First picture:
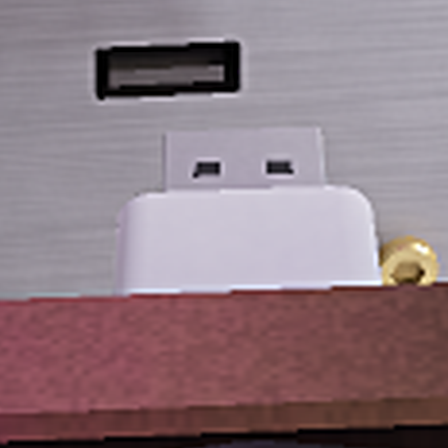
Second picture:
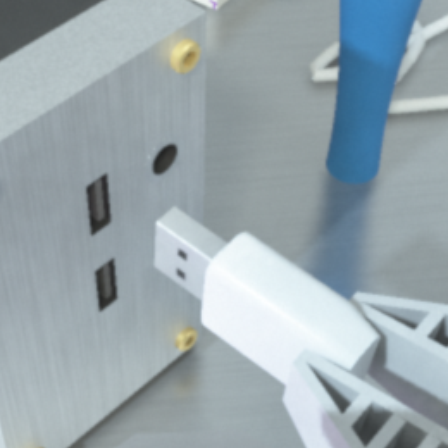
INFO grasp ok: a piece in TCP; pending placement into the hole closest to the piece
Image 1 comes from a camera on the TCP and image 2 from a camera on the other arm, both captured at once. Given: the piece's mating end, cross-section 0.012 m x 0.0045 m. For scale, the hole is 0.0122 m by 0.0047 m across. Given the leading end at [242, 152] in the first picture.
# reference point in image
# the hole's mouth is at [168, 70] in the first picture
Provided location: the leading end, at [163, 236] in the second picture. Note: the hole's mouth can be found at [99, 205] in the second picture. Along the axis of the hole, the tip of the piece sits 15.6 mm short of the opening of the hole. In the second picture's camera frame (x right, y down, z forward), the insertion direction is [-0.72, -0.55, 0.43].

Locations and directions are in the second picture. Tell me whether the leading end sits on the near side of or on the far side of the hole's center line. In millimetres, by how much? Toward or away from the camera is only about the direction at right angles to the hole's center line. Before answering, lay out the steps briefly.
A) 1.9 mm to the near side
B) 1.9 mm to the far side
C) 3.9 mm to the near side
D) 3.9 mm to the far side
The second picture: leading end at [163, 236], hole at [99, 205]
The first picture: leading end at [242, 152], hole at [168, 70]
Let g be the gap along the axis, d the offset away from the second picture's camera, and s the offset downward in the second picture
s ≈ -2.3 mm
In the second picture it looks 11.0 mm out along the axis: 0.84 g + 0.54 d = 11.0
In the first picture it looks 4.5 mm across the axis (right is positive): -0.92 d - 0.39 s = 4.5
Solving: g = 15.6 mm, d = -3.9 mm
Answer: C

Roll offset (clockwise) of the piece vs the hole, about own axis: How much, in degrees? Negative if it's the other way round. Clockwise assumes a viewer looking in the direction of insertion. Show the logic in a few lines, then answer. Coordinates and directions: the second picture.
Across its leading end, its midline runs from [154, 244] to [172, 227]
Matched to the hole, that would run from [154, 244] to [172, 228]
So it's rolled about 2° counterclockwise
Answer: -2

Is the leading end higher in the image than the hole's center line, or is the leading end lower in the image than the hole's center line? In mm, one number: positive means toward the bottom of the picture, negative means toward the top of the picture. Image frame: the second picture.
-2.3

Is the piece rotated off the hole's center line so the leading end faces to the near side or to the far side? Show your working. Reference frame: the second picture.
If it were straight, the piece would be seen about 61° from end-on
It's seen about 68° from end-on
Its rear end leans 68 - 61 = 7° to the far side, so its leading end points to the near side
Answer: near side

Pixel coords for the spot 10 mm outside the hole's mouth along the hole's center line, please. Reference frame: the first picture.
[177, 123]

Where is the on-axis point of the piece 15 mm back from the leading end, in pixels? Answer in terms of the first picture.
[246, 268]

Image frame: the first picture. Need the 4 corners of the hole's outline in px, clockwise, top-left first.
[93, 48], [240, 40], [241, 92], [95, 99]

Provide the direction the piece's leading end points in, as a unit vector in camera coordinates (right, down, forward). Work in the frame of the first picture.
[-0.03, -0.44, 0.90]

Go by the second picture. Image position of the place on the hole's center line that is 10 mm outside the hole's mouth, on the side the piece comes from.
[140, 236]

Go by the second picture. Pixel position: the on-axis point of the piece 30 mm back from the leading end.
[315, 343]

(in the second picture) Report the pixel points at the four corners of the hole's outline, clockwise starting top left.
[85, 186], [107, 172], [111, 222], [91, 236]

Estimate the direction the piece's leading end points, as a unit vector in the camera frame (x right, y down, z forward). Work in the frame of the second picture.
[-0.77, -0.55, 0.31]

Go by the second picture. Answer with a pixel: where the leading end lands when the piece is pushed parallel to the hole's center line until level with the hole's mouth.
[97, 186]

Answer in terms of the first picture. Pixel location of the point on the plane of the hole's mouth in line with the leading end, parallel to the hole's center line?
[222, 67]
